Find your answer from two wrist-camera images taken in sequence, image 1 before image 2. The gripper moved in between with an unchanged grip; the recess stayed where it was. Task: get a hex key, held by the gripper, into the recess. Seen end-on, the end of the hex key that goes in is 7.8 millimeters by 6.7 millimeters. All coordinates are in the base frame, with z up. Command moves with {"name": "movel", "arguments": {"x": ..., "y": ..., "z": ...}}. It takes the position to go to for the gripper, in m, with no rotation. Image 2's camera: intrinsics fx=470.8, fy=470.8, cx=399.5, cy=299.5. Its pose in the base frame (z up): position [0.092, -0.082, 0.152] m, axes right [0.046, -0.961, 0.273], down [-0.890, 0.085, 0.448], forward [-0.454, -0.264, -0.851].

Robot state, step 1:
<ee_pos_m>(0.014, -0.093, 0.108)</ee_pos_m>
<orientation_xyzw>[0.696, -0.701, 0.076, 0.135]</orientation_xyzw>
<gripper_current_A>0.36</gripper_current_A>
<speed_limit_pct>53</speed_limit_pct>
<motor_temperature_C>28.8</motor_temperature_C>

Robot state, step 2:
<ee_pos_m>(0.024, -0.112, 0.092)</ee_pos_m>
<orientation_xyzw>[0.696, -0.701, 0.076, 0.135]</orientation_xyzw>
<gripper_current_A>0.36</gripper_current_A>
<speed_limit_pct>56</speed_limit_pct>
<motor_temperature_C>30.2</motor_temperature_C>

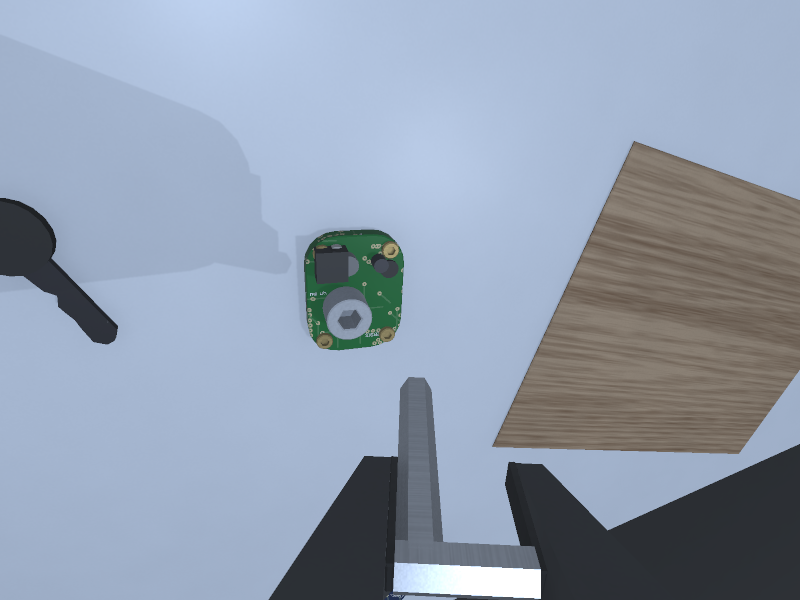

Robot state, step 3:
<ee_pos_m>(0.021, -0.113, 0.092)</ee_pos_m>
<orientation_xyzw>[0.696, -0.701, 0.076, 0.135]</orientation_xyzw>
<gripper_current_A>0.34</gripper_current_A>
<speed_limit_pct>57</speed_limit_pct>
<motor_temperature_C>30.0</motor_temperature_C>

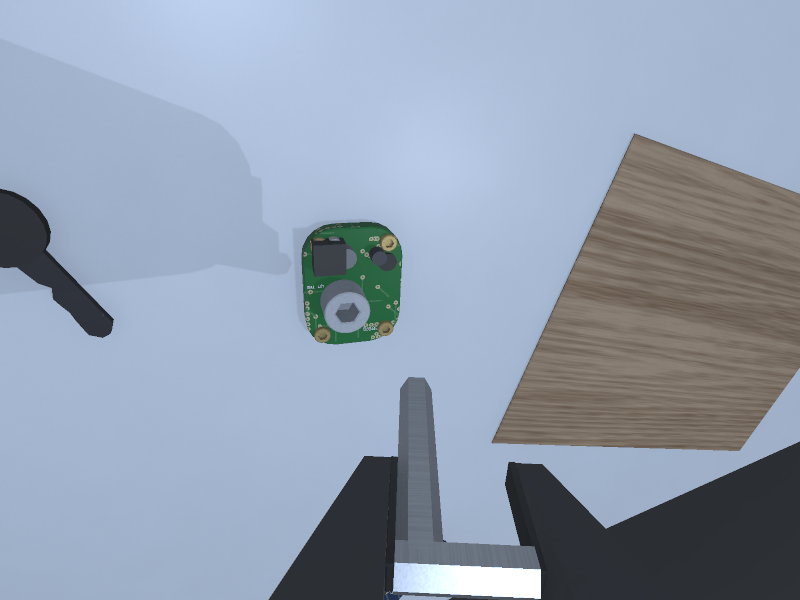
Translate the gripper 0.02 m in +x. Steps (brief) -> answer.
Now at (0.021, -0.113, 0.092)
Move by (0.020, 0.000, 0.000)
x: 0.021 + 0.020 = 0.041
y: -0.113 + 0.000 = -0.113
z: 0.092 + 0.000 = 0.092
Final answer: {"name": "movel", "arguments": {"x": 0.041, "y": -0.113, "z": 0.092}}
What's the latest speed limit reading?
57%
